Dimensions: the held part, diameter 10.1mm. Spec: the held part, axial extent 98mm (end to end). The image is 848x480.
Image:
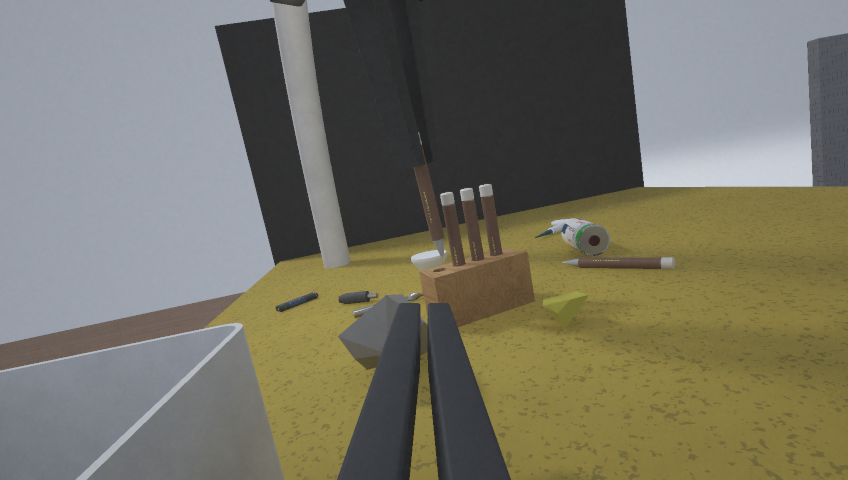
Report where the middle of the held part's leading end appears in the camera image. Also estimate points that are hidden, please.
(443, 260)
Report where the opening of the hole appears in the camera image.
(439, 270)
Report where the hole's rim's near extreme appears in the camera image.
(439, 271)
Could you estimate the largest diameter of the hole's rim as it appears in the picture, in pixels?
14 px
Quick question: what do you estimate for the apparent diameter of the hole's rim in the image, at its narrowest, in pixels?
3 px
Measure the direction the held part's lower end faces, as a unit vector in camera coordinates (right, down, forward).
[0.24, 0.94, 0.22]
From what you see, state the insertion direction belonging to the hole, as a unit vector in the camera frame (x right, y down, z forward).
[0.19, 0.97, 0.15]
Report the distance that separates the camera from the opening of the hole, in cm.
31.7 cm
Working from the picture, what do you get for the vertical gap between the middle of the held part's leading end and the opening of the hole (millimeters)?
7.3 mm
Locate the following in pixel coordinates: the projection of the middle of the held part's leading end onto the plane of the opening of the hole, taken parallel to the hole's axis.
(445, 269)
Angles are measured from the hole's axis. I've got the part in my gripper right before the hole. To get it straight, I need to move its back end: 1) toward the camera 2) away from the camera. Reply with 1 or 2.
2
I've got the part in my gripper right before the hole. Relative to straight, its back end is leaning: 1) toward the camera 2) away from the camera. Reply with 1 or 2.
1
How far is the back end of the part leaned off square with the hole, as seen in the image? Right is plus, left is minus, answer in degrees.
-3.3°
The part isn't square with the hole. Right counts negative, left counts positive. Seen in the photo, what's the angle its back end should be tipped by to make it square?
-3.3°
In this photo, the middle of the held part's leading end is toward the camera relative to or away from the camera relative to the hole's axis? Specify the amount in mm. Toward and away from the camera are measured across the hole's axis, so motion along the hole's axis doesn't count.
Unclear from this view: somewhere between 6.0 mm toward and 8.0 mm away. I'd look again from closer, or from another side.
